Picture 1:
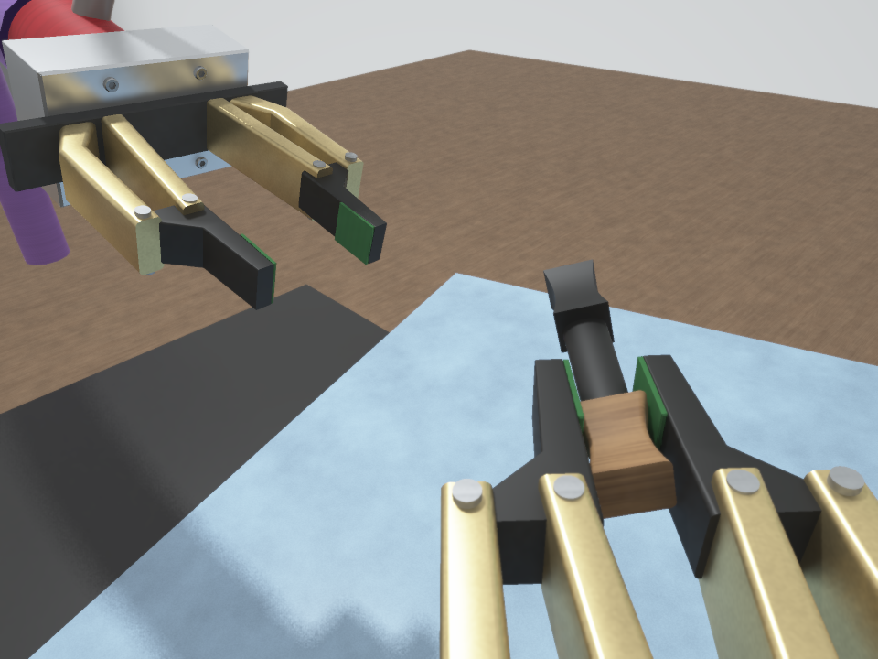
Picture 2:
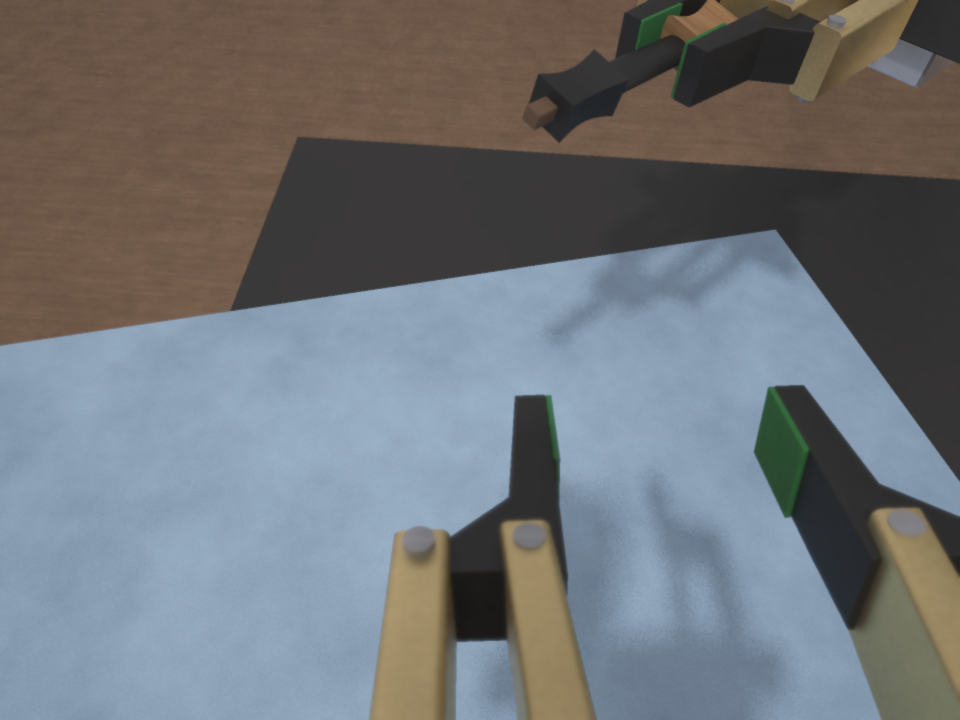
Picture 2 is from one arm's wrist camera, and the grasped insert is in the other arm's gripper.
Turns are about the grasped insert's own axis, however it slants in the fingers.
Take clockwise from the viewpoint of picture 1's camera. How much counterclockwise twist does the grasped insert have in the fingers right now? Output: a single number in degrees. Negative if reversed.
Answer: 13

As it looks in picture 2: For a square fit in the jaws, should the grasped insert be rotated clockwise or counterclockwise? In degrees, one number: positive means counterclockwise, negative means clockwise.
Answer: 13

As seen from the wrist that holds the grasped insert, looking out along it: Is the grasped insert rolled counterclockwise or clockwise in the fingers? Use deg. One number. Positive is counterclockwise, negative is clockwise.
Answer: 13
